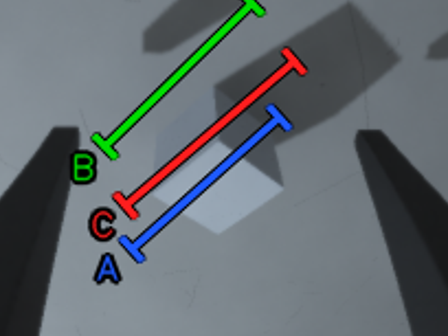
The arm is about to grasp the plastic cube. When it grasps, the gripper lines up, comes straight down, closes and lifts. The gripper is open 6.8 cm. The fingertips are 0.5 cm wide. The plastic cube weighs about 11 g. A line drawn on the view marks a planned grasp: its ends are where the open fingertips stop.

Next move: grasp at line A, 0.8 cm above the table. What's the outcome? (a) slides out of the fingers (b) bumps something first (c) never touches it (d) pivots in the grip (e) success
e
